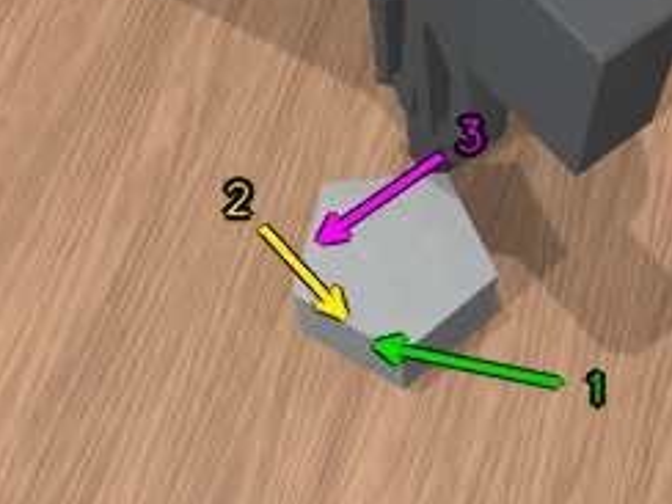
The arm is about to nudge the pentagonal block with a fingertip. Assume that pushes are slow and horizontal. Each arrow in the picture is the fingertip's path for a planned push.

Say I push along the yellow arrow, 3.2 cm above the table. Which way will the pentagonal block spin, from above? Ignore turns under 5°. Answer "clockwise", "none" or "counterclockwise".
counterclockwise
